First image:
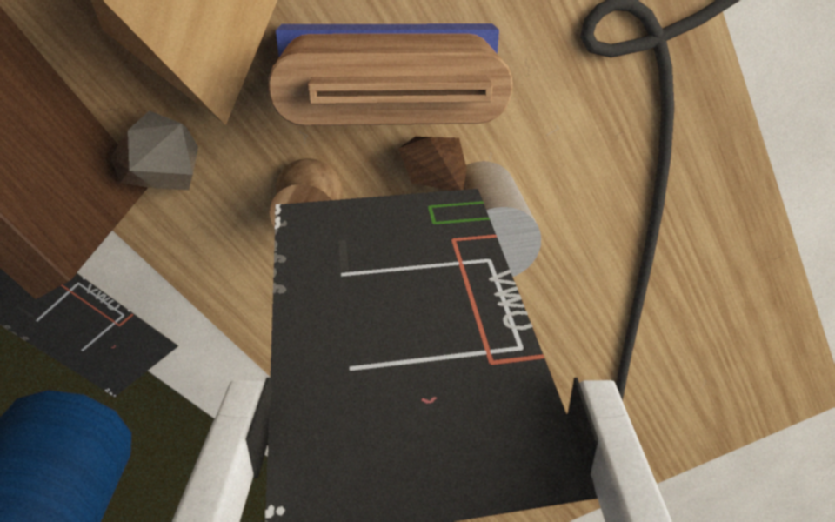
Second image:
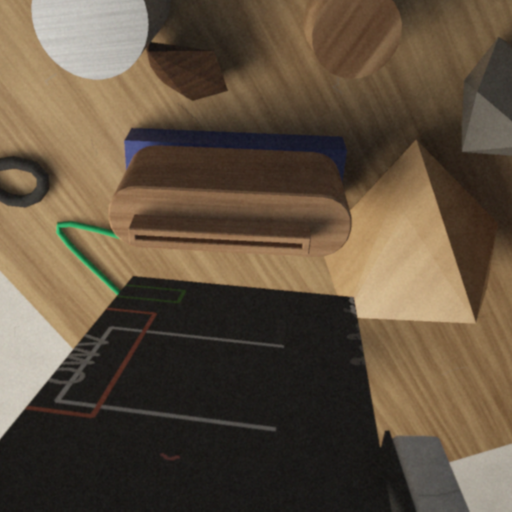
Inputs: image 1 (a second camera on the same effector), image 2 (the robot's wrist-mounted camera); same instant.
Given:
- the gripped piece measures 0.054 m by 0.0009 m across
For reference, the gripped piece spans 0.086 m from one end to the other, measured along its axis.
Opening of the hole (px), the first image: (401, 93)
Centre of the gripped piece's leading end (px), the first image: (379, 197)
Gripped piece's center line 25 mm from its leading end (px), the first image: (390, 261)
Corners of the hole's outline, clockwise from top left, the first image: (317, 91), (483, 90), (483, 95), (318, 97)
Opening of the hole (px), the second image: (218, 241)
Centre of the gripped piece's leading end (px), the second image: (240, 287)
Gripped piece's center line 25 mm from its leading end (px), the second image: (225, 334)
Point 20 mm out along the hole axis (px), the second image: (214, 276)
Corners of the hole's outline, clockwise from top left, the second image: (137, 235), (301, 243), (300, 248), (137, 239)
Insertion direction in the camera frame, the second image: [0.07, -0.52, 0.85]
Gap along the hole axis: 46.4 mm
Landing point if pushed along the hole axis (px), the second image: (245, 201)
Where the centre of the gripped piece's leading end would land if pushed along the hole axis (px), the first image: (378, 139)
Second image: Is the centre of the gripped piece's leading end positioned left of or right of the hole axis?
Right
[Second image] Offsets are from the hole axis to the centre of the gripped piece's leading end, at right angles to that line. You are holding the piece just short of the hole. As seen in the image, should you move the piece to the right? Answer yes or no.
No
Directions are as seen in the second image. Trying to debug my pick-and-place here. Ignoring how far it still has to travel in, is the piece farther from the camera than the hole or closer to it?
Closer
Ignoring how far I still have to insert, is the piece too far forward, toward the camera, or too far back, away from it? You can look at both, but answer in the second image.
It's too far forward.
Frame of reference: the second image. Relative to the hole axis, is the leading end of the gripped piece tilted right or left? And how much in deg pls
6 deg right
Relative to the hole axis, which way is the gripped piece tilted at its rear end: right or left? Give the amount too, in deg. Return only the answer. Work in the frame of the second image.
6 deg left
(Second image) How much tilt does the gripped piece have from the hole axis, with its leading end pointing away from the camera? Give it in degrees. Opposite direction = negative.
12
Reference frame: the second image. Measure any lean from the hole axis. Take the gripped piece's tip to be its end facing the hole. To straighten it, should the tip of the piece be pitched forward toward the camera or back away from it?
The tip should be pitched forward toward the camera.
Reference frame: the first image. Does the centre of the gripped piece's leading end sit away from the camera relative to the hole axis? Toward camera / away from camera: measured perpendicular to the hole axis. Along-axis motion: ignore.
Yes
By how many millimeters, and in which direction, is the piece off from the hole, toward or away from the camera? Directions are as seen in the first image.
14.8 mm away from the camera
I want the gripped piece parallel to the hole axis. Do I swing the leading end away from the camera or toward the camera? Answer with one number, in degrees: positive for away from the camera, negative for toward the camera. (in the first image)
13
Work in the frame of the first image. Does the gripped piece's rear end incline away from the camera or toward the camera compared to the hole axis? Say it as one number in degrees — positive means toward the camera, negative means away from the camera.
-13
